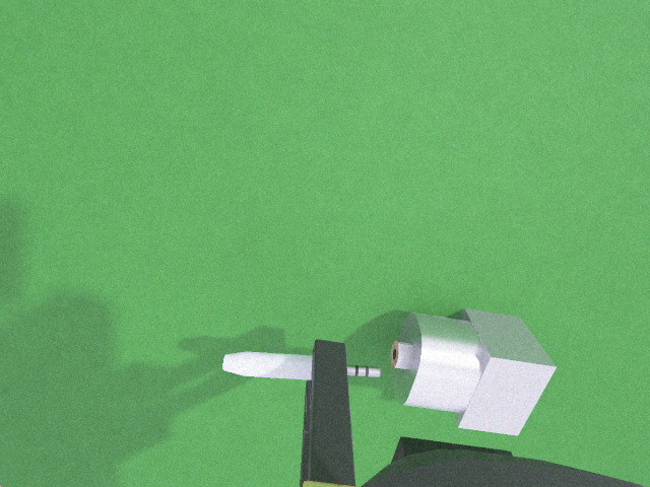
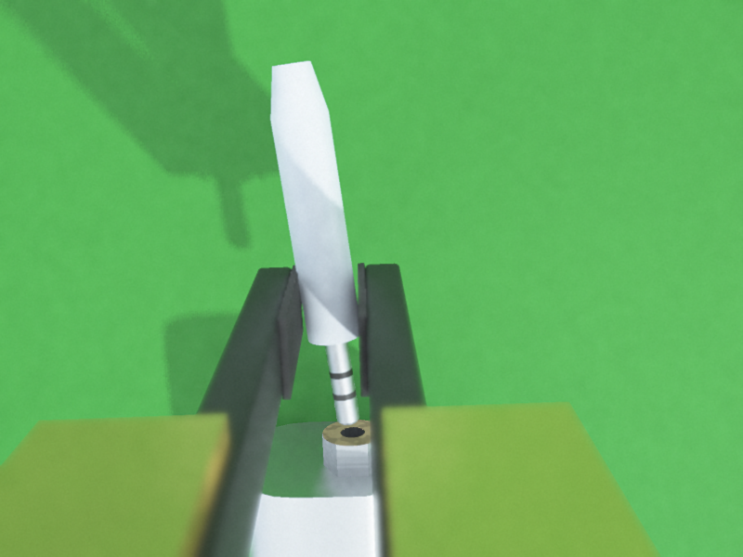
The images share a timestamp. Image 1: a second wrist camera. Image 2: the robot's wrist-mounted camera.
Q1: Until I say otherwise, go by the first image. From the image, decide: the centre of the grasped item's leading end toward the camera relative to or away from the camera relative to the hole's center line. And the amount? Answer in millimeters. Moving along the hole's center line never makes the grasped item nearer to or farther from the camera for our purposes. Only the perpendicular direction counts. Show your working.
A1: The first image: tip at (379, 372), hole at (394, 354)
The second image: tip at (348, 421), hole at (352, 432)
Let g be the gap along the axis, d the offset away from the first image's camera, and s the offset downward in the first image
s ≈ 6.9 mm
In the first image it looks 4.3 mm out along the axis: 0.96 g + 0.28 d - 0.01 s = 4.3
In the second image it looks -0.5 mm across the axis (right is positive): -0.61 d - 0.79 s = -0.5
Solving: g = 6.9 mm, d = -8.1 mm
Final answer: toward, 8.1 mm
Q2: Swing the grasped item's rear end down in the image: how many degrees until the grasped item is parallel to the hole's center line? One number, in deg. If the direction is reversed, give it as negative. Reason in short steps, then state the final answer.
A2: Tip at (379, 372)
50 mm back along its center line: (235, 363)
If it were straight, that would be at (235, 351)
The difference has a component of 12.2 px down in the image
At about 3.08 px/mm, that's 12.2 / 3.08 = 4.0 mm
Its rear end leans asin(4.0 / 50) = 5° that way, so its tip points up in the image
Final answer: -5
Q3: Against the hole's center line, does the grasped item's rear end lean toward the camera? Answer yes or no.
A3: no
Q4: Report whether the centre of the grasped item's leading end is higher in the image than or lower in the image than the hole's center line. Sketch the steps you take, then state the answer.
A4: Tip at (379, 372), hole at (394, 354)
Gap along the axis ≈ 6.9 mm
Pushed straight in, it lands at (399, 375)
Its miss has a component of 20.0 px down in the image
Scale that way ≈ 2.89 px/mm
Offset = 20.0 / 2.89 = 6.9 mm
Final answer: lower
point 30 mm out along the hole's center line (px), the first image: (315, 342)
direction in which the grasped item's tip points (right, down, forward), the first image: [1.00, 0.07, 0.02]
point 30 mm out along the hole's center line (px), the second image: (345, 258)
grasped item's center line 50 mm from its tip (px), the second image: (295, 90)
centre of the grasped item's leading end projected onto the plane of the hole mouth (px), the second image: (350, 462)
